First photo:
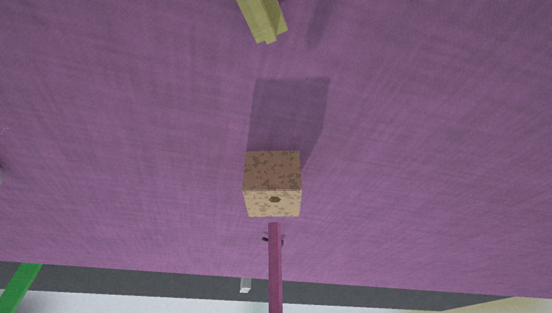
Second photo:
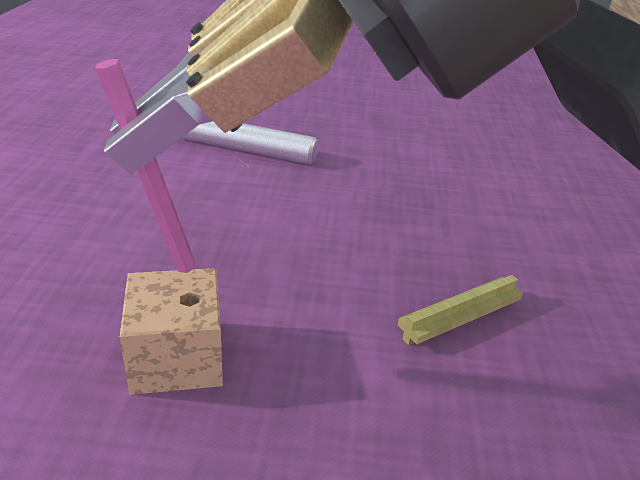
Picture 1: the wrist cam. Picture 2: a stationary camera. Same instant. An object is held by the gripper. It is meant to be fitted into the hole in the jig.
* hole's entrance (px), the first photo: [274, 199]
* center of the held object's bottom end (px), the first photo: [274, 223]
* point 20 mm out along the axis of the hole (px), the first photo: [274, 229]
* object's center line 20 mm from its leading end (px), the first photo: [274, 259]
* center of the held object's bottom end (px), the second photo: [187, 266]
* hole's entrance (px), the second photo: [189, 299]
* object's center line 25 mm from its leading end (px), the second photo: [165, 213]
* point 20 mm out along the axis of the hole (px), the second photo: [186, 258]
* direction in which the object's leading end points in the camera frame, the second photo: [0.16, 0.78, 0.60]
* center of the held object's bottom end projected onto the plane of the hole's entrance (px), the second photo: [189, 299]
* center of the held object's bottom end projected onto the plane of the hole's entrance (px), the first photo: [274, 199]
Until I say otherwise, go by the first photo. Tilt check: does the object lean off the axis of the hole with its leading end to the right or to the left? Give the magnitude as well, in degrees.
1° left
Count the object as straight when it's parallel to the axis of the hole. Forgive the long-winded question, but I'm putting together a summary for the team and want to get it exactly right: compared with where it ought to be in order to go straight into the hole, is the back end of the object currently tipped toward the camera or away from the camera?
Away
